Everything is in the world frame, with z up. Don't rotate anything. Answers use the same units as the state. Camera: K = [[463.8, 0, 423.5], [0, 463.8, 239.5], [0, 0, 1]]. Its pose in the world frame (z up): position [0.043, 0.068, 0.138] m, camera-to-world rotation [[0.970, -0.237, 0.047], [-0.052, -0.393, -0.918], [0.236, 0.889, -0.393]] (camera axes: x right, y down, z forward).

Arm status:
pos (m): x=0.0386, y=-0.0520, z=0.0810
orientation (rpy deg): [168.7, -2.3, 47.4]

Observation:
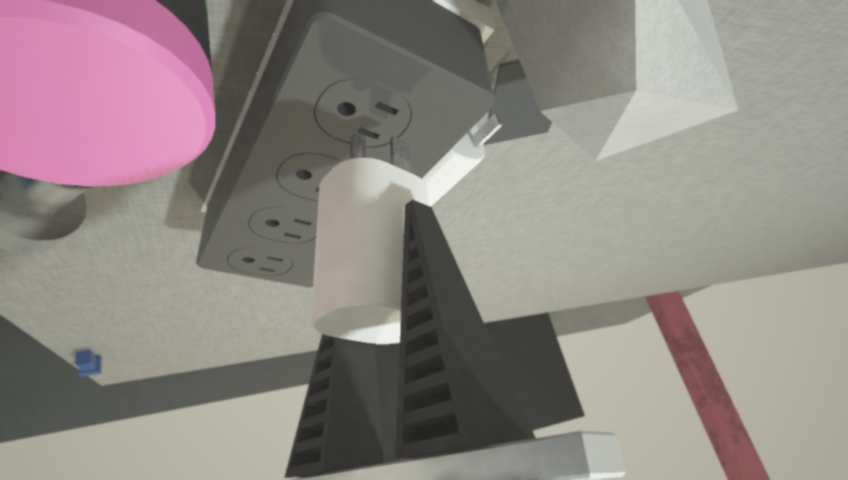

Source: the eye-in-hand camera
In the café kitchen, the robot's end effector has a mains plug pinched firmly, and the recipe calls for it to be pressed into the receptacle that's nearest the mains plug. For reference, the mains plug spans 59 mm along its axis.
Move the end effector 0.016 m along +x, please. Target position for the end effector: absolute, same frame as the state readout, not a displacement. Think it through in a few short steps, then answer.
Now at x=0.0386, y=-0.0520, z=0.0810
Move by x=0.0160, y=0.0000, z=0.0000
x: 0.0386 + 0.0160 = 0.0546
y: -0.0520 + 0.0000 = -0.0520
z: 0.0810 + 0.0000 = 0.0810
Answer: x=0.0546, y=-0.0520, z=0.0810

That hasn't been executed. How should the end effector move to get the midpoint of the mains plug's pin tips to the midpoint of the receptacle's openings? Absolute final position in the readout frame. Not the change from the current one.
x=0.0374, y=-0.0513, z=0.0695
